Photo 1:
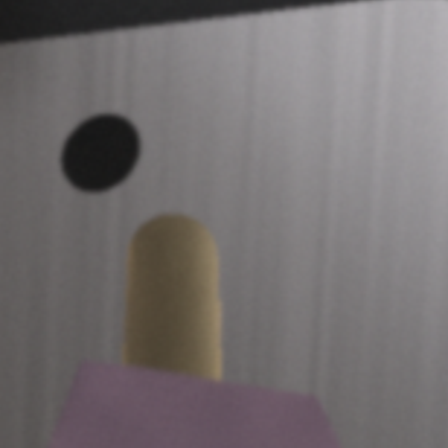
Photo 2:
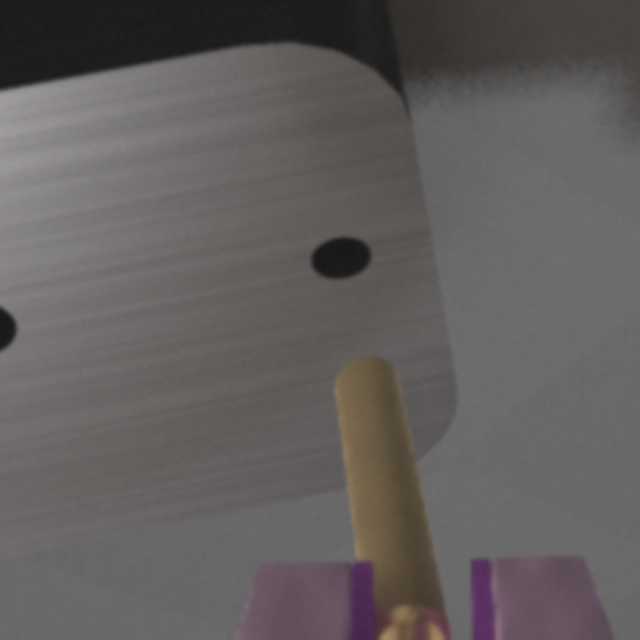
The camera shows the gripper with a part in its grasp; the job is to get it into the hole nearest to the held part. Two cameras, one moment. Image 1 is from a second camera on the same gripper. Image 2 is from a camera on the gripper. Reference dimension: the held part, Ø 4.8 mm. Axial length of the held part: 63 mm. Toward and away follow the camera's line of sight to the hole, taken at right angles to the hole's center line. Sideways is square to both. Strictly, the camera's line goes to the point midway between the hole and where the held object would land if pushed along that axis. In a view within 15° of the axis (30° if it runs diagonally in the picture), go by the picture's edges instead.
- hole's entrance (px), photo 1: (101, 153)
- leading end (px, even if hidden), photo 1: (172, 251)
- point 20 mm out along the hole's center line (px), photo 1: (232, 338)
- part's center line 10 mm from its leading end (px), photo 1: (171, 352)
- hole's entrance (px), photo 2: (341, 258)
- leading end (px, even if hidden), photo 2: (366, 381)
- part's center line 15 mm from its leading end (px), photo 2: (387, 504)
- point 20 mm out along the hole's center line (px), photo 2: (369, 474)
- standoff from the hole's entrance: 12.5 mm
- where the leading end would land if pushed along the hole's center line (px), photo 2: (349, 253)
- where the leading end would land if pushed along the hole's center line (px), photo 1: (95, 142)
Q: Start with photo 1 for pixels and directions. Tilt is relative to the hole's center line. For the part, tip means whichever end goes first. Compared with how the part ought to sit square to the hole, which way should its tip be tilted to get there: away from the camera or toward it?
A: Toward it
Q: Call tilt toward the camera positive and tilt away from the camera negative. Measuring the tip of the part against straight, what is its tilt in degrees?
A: -14.2°
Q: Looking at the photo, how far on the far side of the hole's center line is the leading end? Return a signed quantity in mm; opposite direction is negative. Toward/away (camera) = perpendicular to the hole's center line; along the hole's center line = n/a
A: -0.8
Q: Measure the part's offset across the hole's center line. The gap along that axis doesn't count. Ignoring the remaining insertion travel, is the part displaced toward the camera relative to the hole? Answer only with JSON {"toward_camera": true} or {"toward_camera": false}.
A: {"toward_camera": true}
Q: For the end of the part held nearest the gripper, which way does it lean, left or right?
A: left
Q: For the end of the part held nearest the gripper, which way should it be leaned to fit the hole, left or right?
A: right
